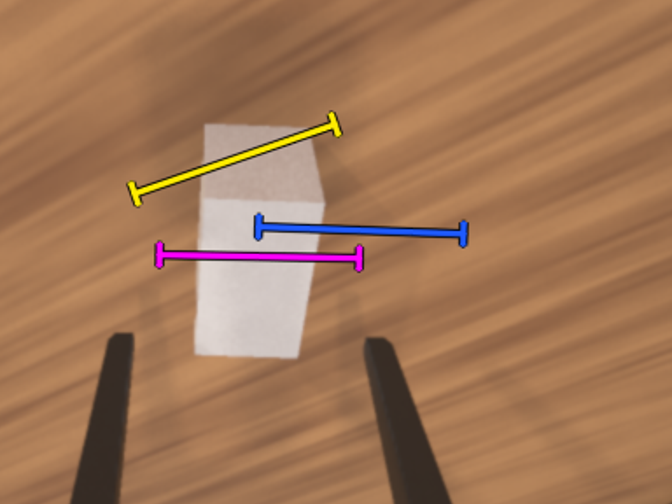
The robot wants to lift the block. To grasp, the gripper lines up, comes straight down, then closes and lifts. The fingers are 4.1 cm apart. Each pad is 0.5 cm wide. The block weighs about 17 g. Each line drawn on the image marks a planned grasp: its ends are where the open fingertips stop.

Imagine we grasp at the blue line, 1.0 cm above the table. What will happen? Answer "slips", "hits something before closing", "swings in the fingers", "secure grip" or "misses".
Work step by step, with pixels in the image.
Open fingertips: [258, 226] and [463, 233]
Way in: a finger hits the block at [263, 264].
Answer: hits something before closing
